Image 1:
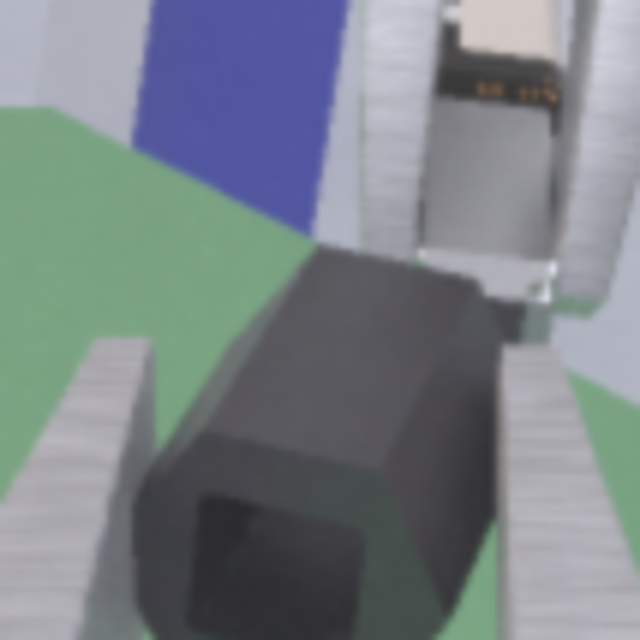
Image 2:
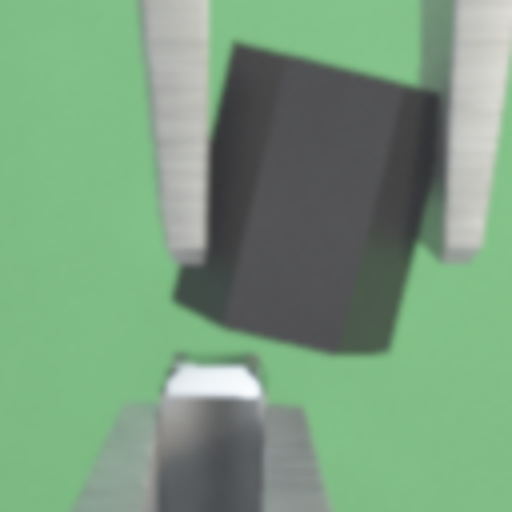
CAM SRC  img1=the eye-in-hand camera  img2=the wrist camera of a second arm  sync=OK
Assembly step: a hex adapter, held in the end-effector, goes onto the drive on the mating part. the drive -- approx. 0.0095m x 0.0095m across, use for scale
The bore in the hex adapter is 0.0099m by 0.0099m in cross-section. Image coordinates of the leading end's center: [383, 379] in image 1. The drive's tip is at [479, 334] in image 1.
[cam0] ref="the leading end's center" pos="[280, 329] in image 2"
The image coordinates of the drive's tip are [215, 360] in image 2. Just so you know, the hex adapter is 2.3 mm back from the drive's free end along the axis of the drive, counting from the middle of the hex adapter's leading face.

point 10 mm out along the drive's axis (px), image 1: [480, 404]
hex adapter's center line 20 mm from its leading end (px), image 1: [297, 540]
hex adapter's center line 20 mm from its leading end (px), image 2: [332, 117]
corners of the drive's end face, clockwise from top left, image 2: [174, 349], [258, 351], [257, 370], [169, 369]
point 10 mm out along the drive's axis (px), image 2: [216, 251]
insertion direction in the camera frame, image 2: [-0.03, 0.98, 0.20]
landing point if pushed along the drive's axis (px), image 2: [279, 354]
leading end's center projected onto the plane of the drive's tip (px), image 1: [384, 363]
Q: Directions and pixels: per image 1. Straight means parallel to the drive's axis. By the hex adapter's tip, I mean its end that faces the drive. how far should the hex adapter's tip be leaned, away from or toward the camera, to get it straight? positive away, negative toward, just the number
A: +3.0°
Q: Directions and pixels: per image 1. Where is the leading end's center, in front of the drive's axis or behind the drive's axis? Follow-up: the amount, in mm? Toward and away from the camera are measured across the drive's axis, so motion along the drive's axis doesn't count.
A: behind, 2.3 mm
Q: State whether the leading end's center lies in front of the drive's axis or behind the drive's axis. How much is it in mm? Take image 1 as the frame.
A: behind, 2.3 mm
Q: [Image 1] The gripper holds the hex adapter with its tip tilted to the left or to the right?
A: The tip is tilted to the right.
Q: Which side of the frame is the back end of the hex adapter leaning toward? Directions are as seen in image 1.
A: Left
